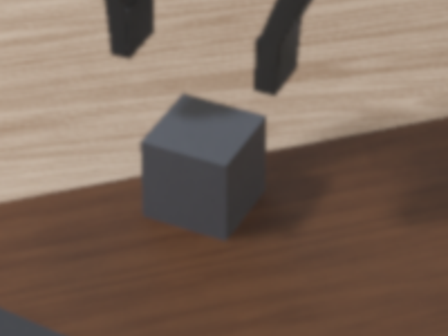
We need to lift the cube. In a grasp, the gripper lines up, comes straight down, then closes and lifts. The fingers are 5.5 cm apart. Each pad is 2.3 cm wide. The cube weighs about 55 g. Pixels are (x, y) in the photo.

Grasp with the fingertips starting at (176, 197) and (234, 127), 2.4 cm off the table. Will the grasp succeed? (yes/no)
yes
